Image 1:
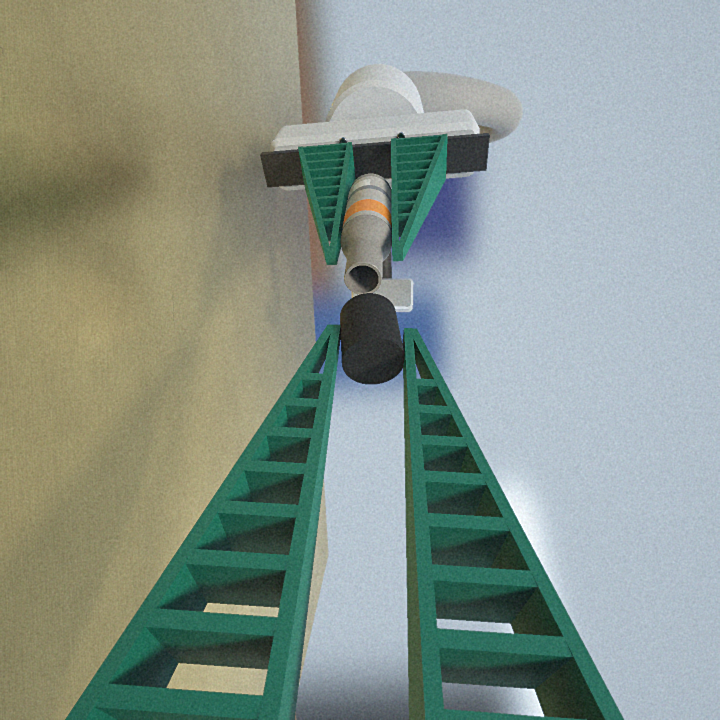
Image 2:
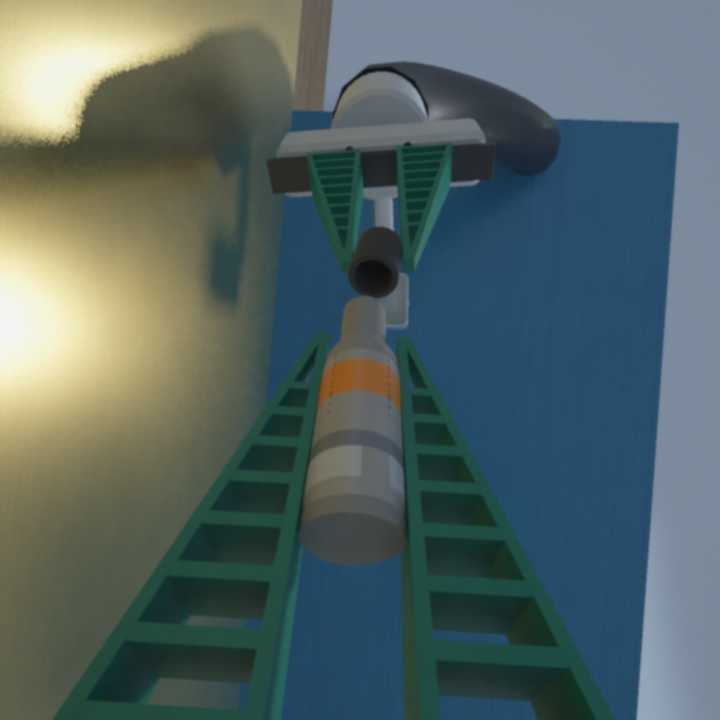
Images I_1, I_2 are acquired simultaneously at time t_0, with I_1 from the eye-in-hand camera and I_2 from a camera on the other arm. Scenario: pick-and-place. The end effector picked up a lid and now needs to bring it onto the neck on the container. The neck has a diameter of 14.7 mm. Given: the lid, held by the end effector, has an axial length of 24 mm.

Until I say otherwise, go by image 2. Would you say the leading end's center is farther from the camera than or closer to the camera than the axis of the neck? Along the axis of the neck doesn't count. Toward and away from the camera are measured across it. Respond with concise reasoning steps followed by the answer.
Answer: Leading end at (373, 277), neck at (364, 313)
Gap along the axis ≈ 21.5 mm
Pushed straight on, it lands at (372, 309)
Its miss has a component of 4.6 px closer to the camera
Scale that way ≈ 2.38 px/mm
Offset = 4.6 / 2.38 = 1.9 mm
Answer: closer
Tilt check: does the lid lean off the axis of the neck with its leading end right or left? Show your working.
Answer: Leading end at (373, 277)
20 mm back along its center line: (379, 252)
If it were straight, that would be at (373, 253)
The difference has a component of 5.3 px right
At about 2.39 px/mm, that's 5.3 / 2.39 = 2.2 mm
Its tail end leans asin(2.2 / 20) = 6° that way, so its leading end points left
Answer: left
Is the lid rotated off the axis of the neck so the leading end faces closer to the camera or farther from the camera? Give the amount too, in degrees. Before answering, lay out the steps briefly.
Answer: Leading end at (373, 277)
20 mm back along its center line: (379, 252)
If it were straight, that would be at (373, 253)
The difference has a component of 1.3 px closer to the camera
At about 2.2 px/mm, that's 1.3 / 2.2 = 0.6 mm
Its tail end leans asin(0.6 / 20) = 2° that way, so its leading end points farther from the camera
Answer: 2° farther
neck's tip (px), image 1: (363, 279)
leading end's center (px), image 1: (367, 316)
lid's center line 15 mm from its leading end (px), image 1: (371, 344)
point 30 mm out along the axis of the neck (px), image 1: (358, 326)
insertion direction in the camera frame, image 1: [0.06, -0.67, 0.74]
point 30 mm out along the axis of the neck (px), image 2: (366, 271)
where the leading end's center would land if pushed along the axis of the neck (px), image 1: (370, 283)
